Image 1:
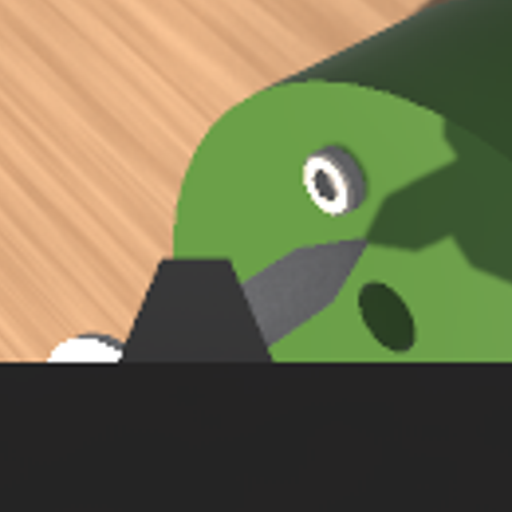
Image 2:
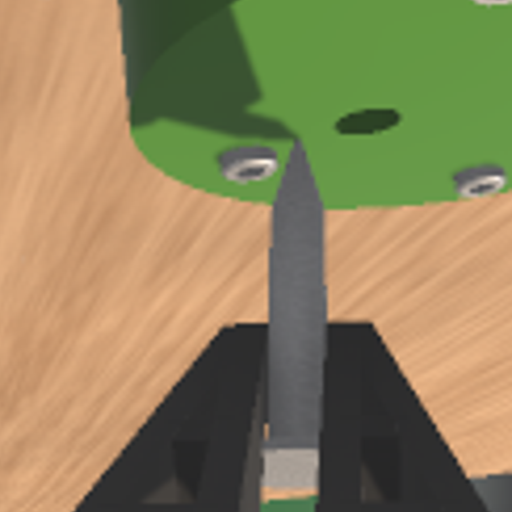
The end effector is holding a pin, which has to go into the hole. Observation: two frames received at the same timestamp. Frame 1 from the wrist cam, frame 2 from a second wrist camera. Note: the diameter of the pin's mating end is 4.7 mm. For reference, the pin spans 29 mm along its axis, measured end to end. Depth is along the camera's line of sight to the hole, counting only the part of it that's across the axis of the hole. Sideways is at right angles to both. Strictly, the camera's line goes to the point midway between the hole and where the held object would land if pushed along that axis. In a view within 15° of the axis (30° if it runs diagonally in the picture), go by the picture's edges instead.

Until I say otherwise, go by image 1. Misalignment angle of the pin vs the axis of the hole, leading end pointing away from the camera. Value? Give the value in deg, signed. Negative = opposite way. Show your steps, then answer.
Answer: If it were straight, the pin would be seen about 54° from end-on
It's seen about 41° from end-on
Its tail end leans 54 - 41 = 13° towards the camera, so its leading end points away from the camera
Answer: 13
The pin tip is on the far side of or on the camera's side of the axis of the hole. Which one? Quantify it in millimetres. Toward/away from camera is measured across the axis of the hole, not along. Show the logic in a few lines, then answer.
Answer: Image 1: leading end at (364, 241), hole at (386, 317)
Image 2: leading end at (298, 142), hole at (367, 122)
Let g be the gap along the axis, d the offset away from image 1's camera, and s the offset downward in image 1
s ≈ -5.6 mm
In image 1 it looks -1.6 mm out along the axis: 0.82 g + 0.57 d + 0.02 s = -1.6
In image 2 it looks -6.2 mm across the axis (right is positive): 0.65 d + 0.76 s = -6.2
Solving: g = 0.3 mm, d = -3.0 mm
Answer: 3.0 mm to the camera's side
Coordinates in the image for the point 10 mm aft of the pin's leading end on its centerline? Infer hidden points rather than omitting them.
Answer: (286, 294)
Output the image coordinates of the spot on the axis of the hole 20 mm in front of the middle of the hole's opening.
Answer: (186, 444)
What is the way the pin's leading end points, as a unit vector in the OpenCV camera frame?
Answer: [0.62, -0.28, 0.73]
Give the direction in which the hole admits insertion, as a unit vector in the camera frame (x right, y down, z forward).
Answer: [0.75, -0.35, 0.56]
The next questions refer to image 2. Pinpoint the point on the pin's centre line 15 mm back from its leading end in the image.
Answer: (297, 299)
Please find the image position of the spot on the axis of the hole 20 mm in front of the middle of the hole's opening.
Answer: (404, 350)
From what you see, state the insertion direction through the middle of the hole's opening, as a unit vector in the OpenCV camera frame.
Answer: [-0.15, -0.94, 0.32]
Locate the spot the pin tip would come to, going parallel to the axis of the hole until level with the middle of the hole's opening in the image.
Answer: (297, 139)
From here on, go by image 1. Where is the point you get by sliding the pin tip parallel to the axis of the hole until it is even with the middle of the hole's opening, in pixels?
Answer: (366, 240)
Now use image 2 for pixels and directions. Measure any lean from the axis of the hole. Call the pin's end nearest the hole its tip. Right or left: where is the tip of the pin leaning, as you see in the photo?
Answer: right
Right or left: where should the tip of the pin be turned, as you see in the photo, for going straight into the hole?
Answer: left
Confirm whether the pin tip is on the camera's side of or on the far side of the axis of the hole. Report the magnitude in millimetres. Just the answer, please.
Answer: 1.6 mm to the far side
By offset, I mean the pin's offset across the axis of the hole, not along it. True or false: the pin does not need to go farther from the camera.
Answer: True
